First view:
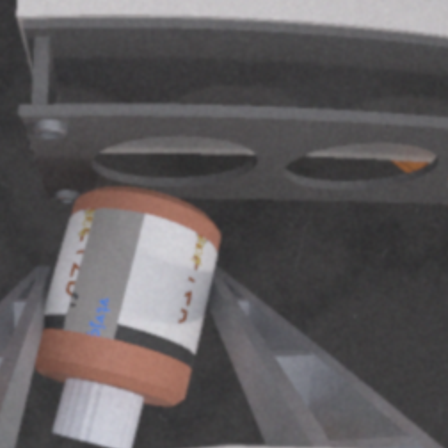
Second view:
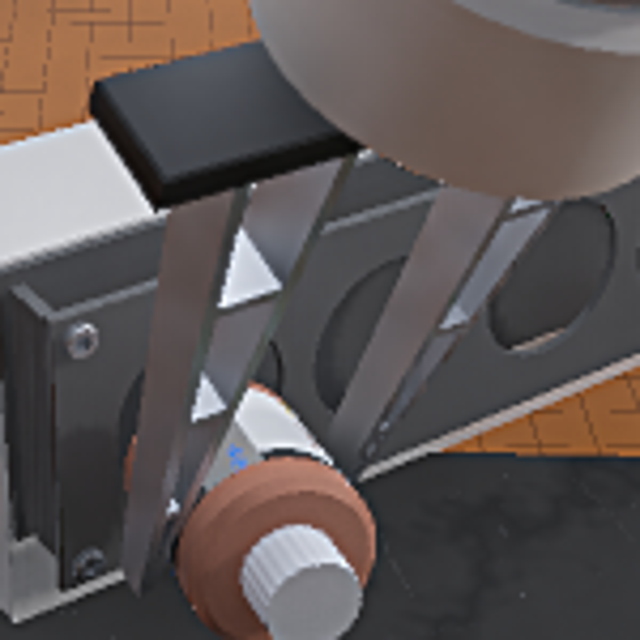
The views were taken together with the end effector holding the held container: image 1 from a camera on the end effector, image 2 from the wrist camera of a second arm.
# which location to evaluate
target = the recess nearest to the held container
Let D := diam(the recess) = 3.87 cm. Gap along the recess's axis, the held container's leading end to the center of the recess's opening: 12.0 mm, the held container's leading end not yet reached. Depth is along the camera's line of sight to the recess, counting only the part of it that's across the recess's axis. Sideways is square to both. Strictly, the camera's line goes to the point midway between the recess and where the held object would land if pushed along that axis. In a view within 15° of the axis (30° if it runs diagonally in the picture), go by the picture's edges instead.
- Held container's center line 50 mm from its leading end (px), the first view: [94, 429]
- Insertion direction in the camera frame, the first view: [0.00, -0.99, 0.14]
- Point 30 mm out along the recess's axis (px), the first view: [177, 292]
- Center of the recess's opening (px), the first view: [174, 164]
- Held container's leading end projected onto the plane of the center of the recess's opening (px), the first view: [148, 165]
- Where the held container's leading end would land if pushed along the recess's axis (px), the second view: [175, 424]
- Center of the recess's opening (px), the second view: [201, 409]
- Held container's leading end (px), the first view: [148, 215]

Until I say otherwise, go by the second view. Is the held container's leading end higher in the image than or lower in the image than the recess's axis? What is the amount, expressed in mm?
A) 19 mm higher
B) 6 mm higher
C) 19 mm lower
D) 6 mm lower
D

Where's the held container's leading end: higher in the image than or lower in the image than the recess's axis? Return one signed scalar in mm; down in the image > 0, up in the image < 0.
6
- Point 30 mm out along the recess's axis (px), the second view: [291, 488]

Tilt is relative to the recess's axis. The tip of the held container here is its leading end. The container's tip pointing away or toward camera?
away

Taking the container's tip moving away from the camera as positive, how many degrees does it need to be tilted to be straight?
-14°
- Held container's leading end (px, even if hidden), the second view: [209, 456]

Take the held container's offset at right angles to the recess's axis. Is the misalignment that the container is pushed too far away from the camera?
No

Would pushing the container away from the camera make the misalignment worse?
No
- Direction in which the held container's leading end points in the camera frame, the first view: [0.25, -0.94, 0.25]

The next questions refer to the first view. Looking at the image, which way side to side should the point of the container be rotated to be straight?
Left

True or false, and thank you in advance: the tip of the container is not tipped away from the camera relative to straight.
False
